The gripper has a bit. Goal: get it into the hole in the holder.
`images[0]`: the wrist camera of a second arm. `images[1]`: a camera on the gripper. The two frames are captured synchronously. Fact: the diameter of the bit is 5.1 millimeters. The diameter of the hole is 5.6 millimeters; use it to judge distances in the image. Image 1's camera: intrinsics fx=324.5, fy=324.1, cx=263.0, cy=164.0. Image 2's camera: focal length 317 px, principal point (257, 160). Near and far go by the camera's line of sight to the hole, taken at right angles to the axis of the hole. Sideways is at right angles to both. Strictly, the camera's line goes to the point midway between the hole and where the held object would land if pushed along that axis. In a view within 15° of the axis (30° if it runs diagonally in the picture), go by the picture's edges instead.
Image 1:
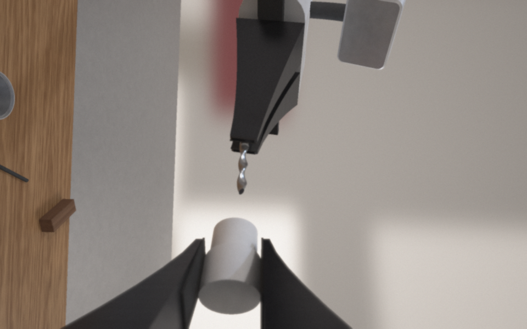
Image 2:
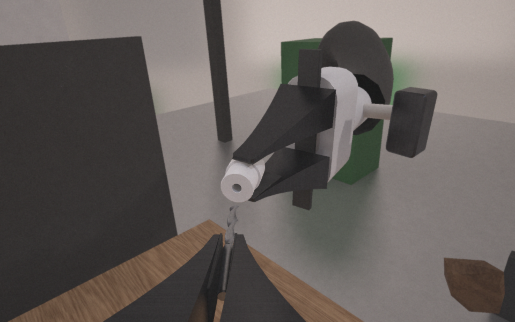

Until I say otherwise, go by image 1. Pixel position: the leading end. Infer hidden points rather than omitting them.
(241, 191)
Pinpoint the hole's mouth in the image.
(235, 232)
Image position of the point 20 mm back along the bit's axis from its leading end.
(243, 161)
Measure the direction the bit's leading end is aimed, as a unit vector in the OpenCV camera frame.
[0.00, 0.73, -0.68]
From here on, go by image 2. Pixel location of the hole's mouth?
(236, 188)
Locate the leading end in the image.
(234, 207)
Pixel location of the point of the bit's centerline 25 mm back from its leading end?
(230, 239)
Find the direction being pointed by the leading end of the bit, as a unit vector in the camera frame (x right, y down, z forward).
[0.00, -0.41, 0.91]
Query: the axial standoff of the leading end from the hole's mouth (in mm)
22.1
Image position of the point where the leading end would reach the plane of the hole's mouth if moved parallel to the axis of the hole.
(244, 186)
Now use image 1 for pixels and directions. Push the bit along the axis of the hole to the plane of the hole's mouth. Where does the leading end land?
(238, 225)
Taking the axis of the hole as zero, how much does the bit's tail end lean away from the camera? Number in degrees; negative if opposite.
-11
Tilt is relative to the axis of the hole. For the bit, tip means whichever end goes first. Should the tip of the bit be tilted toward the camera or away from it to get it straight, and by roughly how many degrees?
Toward the camera, 11°
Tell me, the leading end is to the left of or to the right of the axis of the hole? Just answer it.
Right
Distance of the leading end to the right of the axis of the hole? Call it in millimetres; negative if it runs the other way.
1.0
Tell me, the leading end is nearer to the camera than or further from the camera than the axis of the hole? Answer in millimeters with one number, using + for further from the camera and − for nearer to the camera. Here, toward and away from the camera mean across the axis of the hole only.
-4.4
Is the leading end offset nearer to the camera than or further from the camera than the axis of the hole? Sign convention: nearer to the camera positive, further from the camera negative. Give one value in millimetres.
4.4
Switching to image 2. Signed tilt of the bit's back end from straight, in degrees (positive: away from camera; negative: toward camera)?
-5°
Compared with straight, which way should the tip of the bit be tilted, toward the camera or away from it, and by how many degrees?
Toward the camera, 5°
